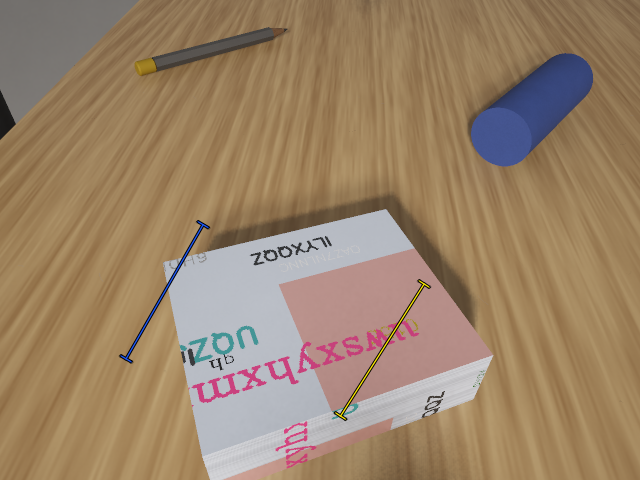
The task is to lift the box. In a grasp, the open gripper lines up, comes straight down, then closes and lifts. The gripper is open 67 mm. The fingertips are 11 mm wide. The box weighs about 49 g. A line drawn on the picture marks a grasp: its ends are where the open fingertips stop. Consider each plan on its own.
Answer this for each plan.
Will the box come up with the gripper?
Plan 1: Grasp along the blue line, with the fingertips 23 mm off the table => No
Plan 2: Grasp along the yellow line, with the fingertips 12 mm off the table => No
